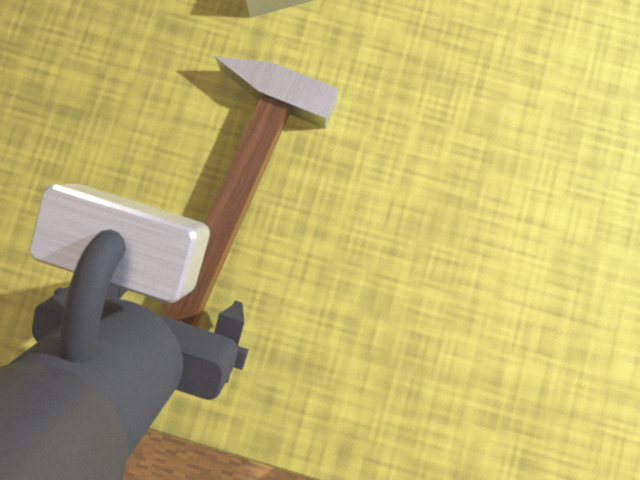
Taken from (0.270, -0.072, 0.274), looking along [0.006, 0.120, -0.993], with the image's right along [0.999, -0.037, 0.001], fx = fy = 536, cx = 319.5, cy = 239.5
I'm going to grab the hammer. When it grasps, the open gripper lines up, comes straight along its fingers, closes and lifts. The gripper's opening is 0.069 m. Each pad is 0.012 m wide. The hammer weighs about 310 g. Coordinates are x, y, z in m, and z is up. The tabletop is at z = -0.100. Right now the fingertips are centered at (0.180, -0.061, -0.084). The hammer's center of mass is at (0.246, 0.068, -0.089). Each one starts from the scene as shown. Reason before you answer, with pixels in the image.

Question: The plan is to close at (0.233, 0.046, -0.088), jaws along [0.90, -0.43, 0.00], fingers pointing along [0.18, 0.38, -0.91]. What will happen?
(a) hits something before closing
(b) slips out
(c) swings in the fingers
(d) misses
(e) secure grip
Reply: Open fingertips: (216, 116) and (306, 155)
Their height above the table: 0.012 m
Way in: clear.
The fingers overlap it by 0.008 m from their tips.
Width at the pads: 0.020 m
Once gripped, the pads press on it head-on.
Weight: about 310 g
Center of mass: (278, 105)
The pads can hold that.
Answer: e

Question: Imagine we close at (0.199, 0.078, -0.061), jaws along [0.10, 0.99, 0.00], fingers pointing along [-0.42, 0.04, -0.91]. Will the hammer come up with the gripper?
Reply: Open fingertips: (197, 127) and (206, 27)
Their height above the table: 0.039 m
Way in: clear.
Between the pads: nothing. They close 0.034 m to the side of it.
Answer: No
